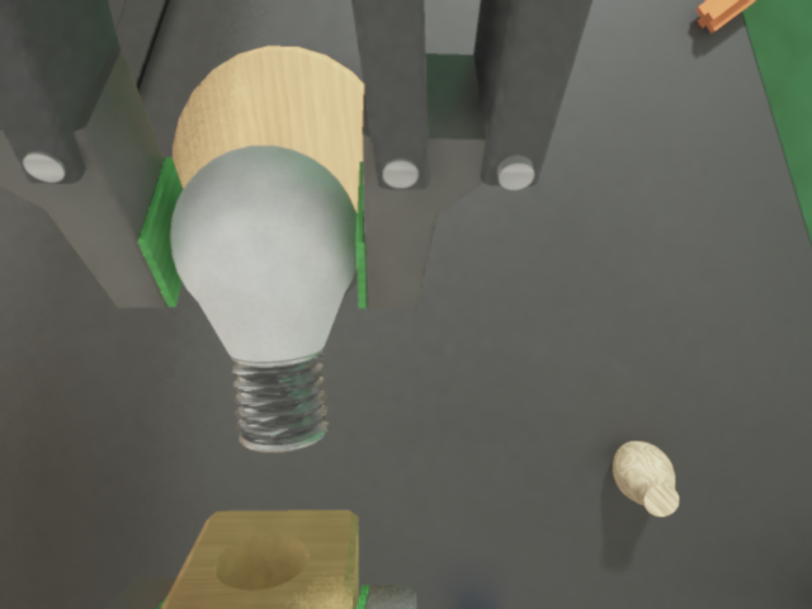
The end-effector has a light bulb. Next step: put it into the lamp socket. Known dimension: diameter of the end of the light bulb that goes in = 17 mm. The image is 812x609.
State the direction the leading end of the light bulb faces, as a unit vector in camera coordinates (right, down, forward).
[0.03, 0.98, 0.21]
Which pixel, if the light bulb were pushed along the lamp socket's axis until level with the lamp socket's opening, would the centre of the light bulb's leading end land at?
(287, 551)
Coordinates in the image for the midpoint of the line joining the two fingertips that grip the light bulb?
(274, 265)
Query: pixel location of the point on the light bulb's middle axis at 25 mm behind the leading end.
(274, 305)
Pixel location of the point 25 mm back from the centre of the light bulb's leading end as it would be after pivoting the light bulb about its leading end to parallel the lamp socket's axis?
(280, 304)
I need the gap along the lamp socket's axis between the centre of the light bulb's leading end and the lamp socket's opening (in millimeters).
25
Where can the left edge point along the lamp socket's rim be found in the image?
(213, 566)
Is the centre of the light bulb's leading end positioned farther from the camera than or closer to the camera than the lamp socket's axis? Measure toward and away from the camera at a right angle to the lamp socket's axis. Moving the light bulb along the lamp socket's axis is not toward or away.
farther
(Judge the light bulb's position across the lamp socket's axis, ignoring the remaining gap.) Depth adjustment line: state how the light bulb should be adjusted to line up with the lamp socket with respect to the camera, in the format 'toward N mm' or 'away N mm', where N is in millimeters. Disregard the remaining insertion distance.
toward 2 mm
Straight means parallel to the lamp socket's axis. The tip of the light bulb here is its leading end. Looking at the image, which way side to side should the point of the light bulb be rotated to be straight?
Left
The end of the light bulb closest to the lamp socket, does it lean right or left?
It leans right.
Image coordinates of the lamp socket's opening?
(262, 560)
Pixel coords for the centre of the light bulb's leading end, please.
(283, 434)
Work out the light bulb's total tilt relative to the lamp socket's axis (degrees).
3
